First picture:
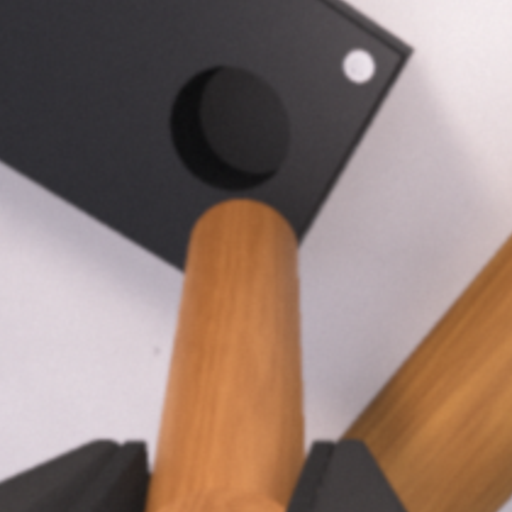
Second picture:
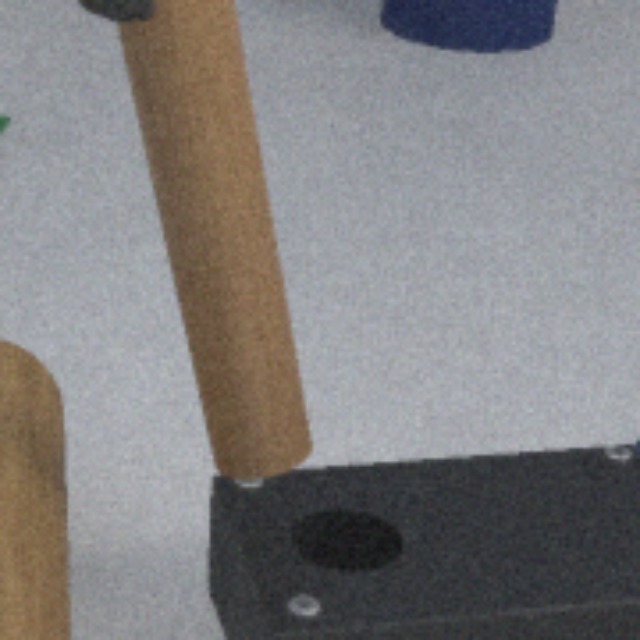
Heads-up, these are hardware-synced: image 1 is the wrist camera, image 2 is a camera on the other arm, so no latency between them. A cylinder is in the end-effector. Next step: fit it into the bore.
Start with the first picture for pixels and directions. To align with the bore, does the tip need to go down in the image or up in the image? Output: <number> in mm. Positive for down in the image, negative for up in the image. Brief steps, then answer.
Tip at [244, 251], bore at [230, 130]
Gap along the axis ≈ 9.7 mm
Pushed straight in, it lands at [255, 240]
Its miss has a component of 110.6 px down in the image
Scale that way ≈ 6.21 px/mm
Offset = 110.6 / 6.21 = 17.8 mm
So: -17.8
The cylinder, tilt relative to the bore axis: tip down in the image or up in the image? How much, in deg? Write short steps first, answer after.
Tip at [244, 251]
50 mm back along its center line: [235, 400]
If it were straight, that would be at [168, 331]
The difference has a component of 71.8 px down in the image
At about 7.8 px/mm, that's 71.8 / 7.8 = 9.2 mm
Its rear end leans asin(9.2 / 50) = 11° that way, so its tip points up in the image
So: Up, 11 degrees
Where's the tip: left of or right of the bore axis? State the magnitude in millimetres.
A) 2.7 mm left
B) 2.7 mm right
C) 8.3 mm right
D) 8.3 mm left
B
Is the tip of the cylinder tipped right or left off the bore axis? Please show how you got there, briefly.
Tip at [244, 251]
50 mm back along its center line: [235, 400]
If it were straight, that would be at [168, 331]
The difference has a component of 57.2 px right
At about 8.04 px/mm, that's 57.2 / 8.04 = 7.1 mm
Its rear end leans asin(7.1 / 50) = 8° that way, so its tip points left
So: Left
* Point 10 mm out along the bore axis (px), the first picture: [217, 136]
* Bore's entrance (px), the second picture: [346, 539]
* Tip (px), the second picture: [263, 454]
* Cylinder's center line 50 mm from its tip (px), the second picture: [203, 154]
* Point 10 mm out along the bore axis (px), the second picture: [352, 487]
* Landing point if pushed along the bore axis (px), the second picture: [260, 504]
